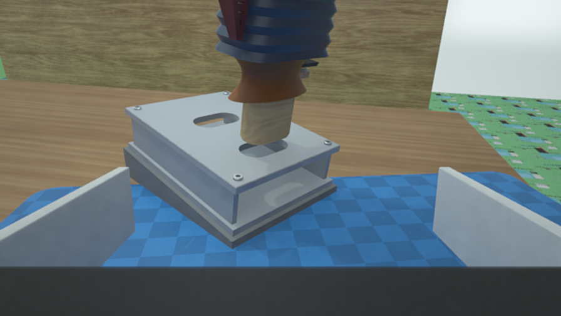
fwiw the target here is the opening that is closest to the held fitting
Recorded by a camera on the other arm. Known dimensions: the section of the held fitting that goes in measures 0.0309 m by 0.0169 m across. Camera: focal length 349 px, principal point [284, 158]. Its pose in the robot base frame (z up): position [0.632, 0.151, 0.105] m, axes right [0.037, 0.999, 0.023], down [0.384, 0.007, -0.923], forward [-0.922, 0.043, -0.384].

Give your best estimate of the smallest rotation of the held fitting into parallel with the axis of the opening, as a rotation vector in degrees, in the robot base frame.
[0, 0, 0]
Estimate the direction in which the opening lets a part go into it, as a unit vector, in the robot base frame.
[-0.10, -0.10, -0.99]
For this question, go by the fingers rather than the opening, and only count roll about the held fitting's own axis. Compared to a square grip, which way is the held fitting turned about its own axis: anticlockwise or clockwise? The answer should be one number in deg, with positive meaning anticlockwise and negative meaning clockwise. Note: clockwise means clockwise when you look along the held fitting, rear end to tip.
-10
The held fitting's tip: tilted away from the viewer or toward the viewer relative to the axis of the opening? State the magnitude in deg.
0°
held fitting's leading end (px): [265, 135]
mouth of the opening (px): [264, 146]
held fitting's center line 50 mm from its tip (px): [276, 42]
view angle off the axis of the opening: 64°
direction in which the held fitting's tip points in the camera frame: [-0.13, 0.87, 0.47]
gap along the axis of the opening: 6.8 mm
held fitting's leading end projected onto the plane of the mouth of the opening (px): [264, 146]
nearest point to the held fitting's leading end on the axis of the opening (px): [265, 135]
